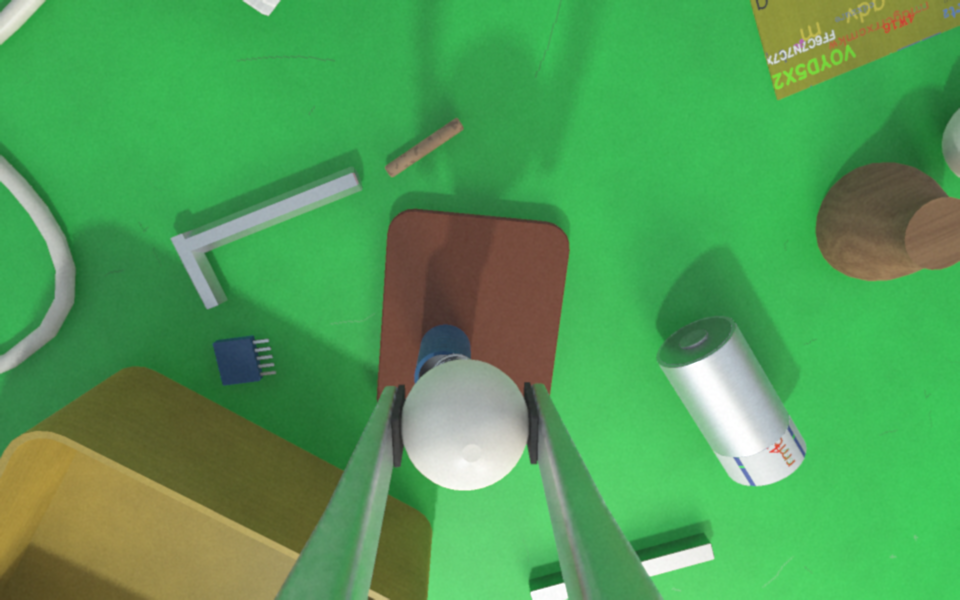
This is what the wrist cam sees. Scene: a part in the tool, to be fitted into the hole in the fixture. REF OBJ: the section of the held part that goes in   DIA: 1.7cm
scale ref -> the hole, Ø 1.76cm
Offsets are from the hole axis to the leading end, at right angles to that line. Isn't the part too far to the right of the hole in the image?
Yes
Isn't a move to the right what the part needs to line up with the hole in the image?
No
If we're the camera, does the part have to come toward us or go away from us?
away from us
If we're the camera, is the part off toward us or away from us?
toward us
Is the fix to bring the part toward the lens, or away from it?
Away from the lens, 2 mm.
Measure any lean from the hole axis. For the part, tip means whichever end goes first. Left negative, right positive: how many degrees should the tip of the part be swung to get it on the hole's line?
5.0°
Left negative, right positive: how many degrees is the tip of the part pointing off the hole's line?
-5.0°
